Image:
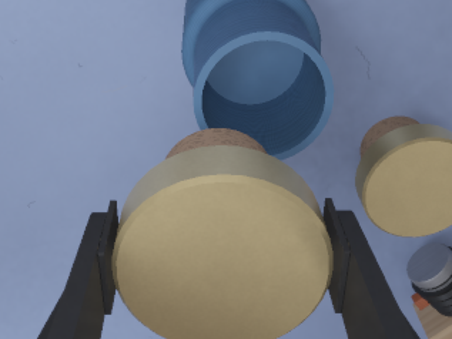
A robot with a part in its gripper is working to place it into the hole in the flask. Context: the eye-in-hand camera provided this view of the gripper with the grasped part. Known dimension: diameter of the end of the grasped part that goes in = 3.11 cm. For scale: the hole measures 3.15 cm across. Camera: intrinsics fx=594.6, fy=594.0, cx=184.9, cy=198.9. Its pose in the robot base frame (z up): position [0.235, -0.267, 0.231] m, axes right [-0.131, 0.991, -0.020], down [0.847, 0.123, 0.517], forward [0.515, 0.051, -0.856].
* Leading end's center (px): [217, 180]
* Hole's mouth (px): [263, 101]
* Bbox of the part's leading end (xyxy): [160, 128, 273, 227]
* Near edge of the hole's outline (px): [256, 41]
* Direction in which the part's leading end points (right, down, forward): [0.02, -0.52, 0.86]

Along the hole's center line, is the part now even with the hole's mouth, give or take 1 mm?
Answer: No
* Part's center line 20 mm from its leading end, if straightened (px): [219, 224]
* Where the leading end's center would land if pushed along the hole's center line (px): [215, 156]

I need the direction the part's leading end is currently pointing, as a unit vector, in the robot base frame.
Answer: [0.00, 0.00, -1.00]

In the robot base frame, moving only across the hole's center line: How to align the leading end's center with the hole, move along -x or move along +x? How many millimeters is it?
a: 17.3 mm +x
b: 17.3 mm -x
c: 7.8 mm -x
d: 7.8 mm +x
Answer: b

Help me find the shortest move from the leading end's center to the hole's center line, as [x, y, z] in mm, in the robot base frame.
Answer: [-17.3, 9.4, 0.0]

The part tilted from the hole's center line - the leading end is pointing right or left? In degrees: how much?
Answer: 0 deg

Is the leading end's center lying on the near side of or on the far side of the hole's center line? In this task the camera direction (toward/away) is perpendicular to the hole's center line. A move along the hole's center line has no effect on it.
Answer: Far side

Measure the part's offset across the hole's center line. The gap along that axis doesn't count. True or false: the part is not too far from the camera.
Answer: False
